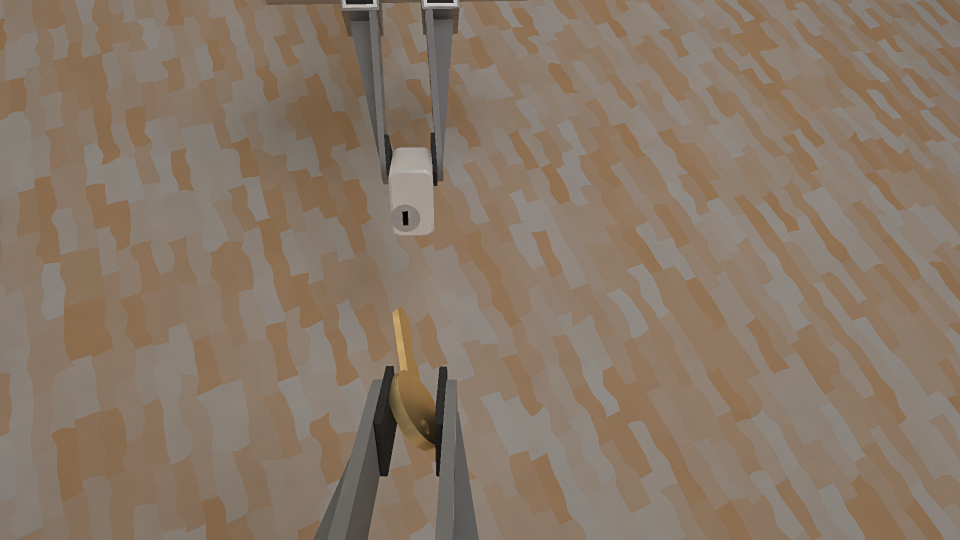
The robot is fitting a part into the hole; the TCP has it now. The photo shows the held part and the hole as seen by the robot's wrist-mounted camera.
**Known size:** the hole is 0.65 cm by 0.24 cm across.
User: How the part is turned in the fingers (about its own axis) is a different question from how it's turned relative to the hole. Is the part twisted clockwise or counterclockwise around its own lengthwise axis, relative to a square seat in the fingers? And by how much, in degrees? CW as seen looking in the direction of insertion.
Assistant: counterclockwise, 31°
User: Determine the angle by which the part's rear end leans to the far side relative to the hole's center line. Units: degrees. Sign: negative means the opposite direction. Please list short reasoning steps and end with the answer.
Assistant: If it were straight, the part would be seen about 35° from end-on
It's seen about 40° from end-on
Its rear end leans 40 - 35 = 5° to the far side, so its leading end points to the near side
Final answer: 5
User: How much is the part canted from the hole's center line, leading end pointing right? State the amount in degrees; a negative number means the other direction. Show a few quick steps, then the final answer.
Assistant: Leading end at [400, 310]
30 mm back along its center line: [411, 383]
If it were straight, that would be at [395, 377]
The difference has a component of 17.3 px right
At about 3.89 px/mm, that's 17.3 / 3.89 = 4.4 mm
Its rear end leans asin(4.4 / 30) = 8° that way, so its leading end points left
Final answer: -8
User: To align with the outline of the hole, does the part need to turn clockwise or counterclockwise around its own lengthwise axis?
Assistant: clockwise
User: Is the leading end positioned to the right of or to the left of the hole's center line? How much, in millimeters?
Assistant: right, 0.6 mm
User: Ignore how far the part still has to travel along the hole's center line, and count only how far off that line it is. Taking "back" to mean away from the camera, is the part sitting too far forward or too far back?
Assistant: too far back
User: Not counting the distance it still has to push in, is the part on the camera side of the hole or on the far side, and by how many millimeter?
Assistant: On the far side, 3.6 mm.
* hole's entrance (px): [405, 218]
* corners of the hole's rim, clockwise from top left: [402, 211], [407, 211], [408, 225], [403, 225]
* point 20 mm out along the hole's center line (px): [403, 240]
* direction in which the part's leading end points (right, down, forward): [-0.23, -0.58, 0.78]
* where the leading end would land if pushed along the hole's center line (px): [406, 226]
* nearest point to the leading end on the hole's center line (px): [398, 300]
